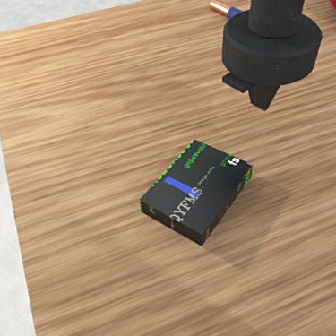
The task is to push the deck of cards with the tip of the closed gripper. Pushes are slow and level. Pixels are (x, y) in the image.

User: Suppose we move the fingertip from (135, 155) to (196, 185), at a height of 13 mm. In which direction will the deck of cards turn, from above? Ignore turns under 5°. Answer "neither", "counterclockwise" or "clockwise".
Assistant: neither
